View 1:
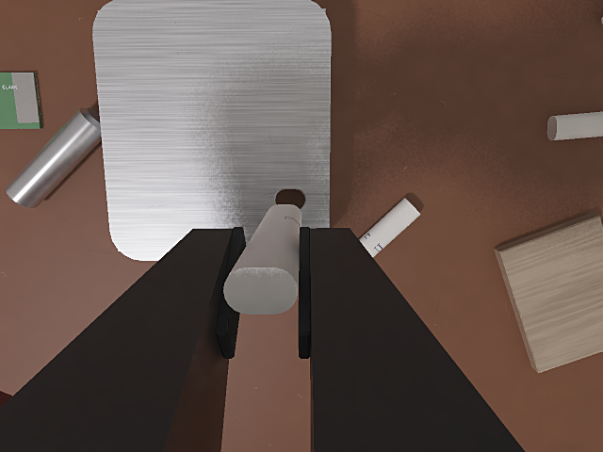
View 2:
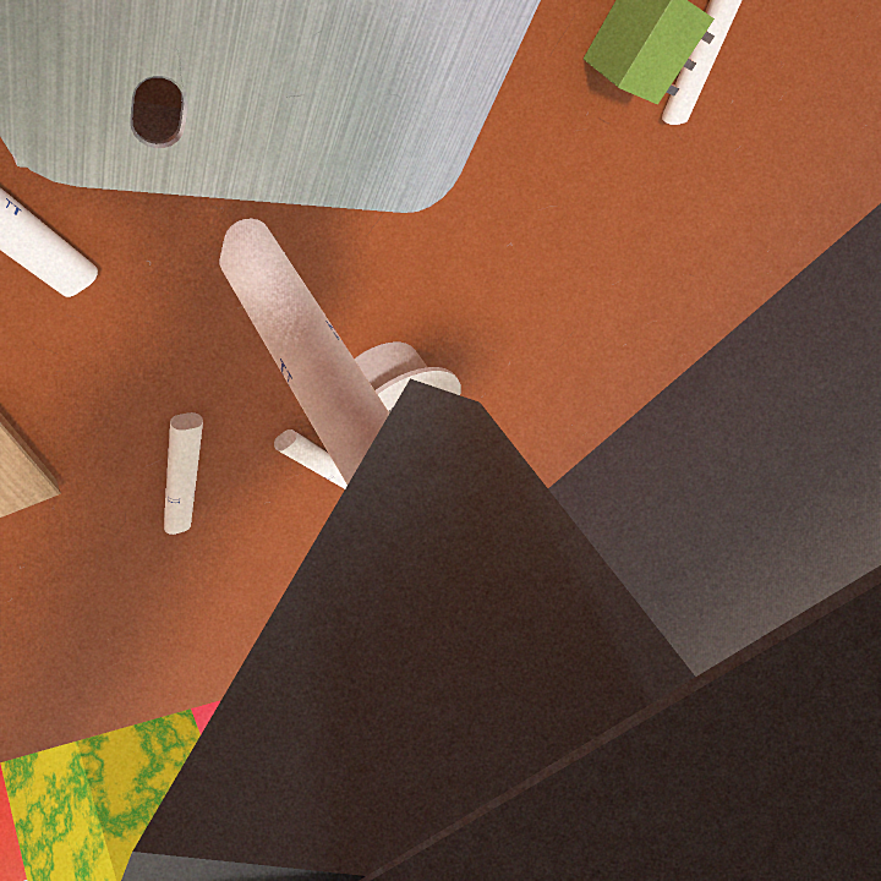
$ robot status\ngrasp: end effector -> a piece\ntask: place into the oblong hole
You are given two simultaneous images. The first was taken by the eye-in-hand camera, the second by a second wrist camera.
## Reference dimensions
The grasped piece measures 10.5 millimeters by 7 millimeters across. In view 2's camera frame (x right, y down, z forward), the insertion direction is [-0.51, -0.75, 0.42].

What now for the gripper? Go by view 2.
It's lined up and straight, so push it straight in.
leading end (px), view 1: [284, 215]
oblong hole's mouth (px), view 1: [290, 200]
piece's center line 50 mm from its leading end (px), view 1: [270, 260]
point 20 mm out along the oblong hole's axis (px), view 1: [288, 207]
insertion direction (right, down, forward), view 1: [0.01, -0.18, 0.98]
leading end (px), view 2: [244, 248]
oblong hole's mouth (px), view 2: [159, 113]
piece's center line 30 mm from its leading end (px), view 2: [332, 390]
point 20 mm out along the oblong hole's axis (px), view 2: [199, 177]
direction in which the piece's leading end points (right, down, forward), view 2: [-0.51, -0.75, 0.42]
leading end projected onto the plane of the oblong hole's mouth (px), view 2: [159, 111]
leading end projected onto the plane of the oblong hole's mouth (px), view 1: [289, 200]
